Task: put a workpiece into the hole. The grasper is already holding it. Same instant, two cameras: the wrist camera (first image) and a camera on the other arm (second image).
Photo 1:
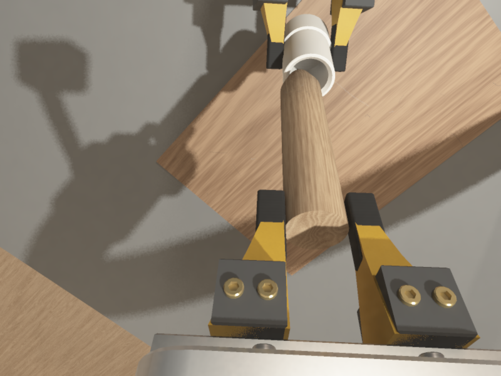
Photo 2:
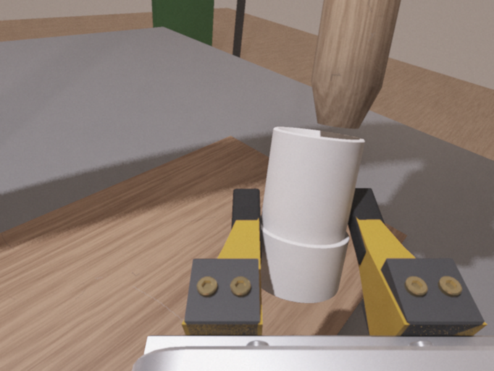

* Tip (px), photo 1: (299, 80)
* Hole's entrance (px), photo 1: (308, 79)
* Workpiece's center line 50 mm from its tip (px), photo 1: (305, 134)
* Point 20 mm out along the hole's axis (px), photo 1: (310, 98)
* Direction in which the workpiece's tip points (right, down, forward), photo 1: [0.05, -0.71, 0.70]
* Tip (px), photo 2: (337, 125)
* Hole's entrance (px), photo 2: (318, 133)
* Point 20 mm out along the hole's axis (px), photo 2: (329, 68)
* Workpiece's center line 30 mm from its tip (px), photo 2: (356, 23)
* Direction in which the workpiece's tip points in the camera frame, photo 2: [-0.11, 0.95, 0.29]
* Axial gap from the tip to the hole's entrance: 3.2 mm
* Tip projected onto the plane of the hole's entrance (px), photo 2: (335, 135)
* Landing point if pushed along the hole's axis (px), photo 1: (298, 77)
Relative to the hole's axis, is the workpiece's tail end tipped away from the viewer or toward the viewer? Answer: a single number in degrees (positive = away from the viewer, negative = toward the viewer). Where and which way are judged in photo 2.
-2
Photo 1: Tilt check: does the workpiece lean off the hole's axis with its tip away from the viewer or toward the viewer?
Away
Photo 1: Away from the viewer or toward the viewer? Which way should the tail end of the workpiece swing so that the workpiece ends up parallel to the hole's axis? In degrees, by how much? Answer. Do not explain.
Away, 2°
